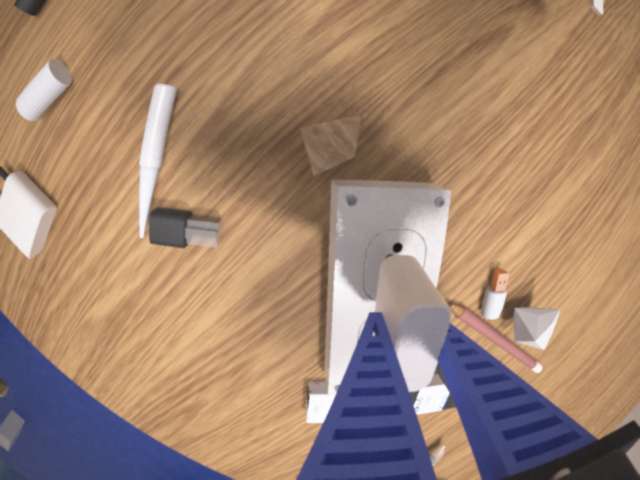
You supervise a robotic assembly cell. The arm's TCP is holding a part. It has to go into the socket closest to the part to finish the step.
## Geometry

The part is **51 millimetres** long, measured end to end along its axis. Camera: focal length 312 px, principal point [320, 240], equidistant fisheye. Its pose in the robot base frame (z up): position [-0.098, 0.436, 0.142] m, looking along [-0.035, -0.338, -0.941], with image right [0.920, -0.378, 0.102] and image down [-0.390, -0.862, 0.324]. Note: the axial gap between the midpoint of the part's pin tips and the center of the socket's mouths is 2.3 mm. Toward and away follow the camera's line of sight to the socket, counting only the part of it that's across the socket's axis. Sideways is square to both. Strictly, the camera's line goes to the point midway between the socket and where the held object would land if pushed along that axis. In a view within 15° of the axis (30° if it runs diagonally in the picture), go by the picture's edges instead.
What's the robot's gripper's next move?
Swing the part's tail end 6 deg to the right, pivoting on its tip. Shift the part 5.5 mm to the right. Then slide it straight in.
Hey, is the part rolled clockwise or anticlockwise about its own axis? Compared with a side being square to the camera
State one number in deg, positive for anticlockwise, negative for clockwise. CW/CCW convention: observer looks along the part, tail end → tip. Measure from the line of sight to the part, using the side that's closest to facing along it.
-27
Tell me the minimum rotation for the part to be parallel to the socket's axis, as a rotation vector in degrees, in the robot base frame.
[0, 6, 0]
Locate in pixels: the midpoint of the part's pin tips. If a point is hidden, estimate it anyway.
[387, 277]
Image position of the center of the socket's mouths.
[395, 267]
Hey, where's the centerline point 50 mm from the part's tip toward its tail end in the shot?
[417, 352]
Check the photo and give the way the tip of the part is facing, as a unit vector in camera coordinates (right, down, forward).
[-0.01, -0.37, 0.93]
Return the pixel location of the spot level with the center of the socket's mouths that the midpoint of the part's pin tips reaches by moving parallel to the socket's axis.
[385, 275]
